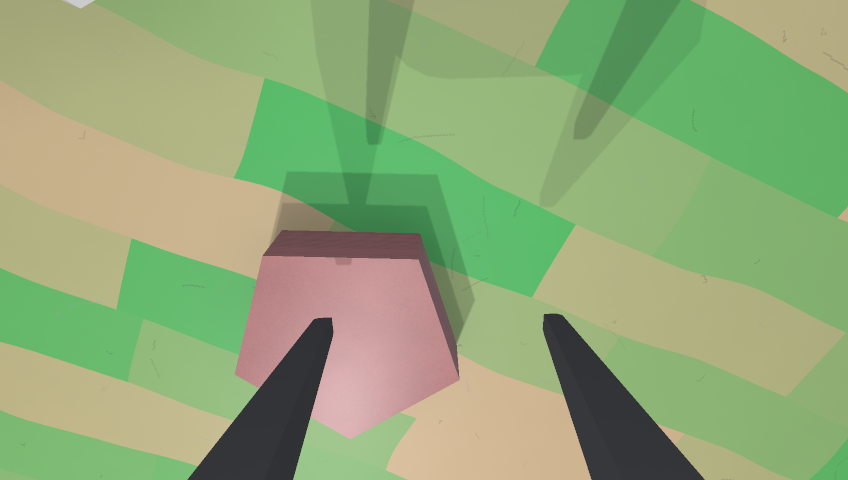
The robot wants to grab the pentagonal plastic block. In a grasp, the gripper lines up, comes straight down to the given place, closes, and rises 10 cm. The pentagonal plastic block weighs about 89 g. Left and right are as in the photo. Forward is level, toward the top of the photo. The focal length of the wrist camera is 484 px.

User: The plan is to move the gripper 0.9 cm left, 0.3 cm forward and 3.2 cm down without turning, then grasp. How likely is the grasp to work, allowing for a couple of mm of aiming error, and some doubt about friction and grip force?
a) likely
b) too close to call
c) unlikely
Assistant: c

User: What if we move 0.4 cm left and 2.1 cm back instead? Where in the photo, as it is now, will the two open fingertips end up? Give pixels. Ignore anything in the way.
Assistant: [324, 381] and [522, 379]

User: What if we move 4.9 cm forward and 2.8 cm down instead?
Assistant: [337, 137] and [539, 132]

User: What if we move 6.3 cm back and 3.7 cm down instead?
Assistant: [360, 404] and [508, 402]

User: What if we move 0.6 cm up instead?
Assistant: [328, 337] and [548, 333]

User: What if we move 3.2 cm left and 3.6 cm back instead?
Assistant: [240, 419] and [430, 417]

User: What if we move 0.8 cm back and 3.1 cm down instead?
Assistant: [350, 294] and [522, 290]

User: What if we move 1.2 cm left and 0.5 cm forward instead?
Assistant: [289, 310] and [502, 306]
